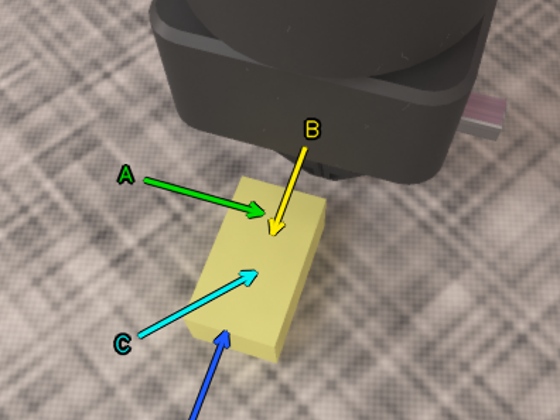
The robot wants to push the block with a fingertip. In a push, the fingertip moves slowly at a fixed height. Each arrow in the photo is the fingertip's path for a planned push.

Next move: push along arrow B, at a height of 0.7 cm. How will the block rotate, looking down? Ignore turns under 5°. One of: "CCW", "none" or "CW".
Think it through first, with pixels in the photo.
The push goes from (304, 148) to (272, 233).
In the photo, it goes mostly down.
The center of mass is at (259, 268).
The push's line passes through the center of mass.
Pushing down, through the center of mass, slides it with almost no turn.
Answer: none
